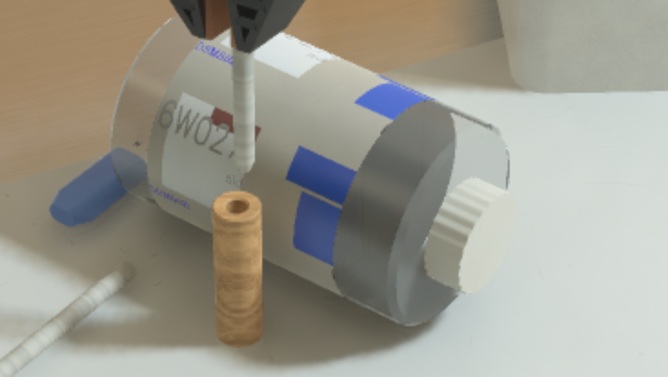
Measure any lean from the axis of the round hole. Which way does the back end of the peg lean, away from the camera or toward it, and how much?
Away from the camera, 8 degrees.
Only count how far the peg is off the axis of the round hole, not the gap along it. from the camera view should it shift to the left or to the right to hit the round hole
to the left
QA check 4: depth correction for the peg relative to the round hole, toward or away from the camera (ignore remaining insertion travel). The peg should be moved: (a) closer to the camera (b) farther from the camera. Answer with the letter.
a
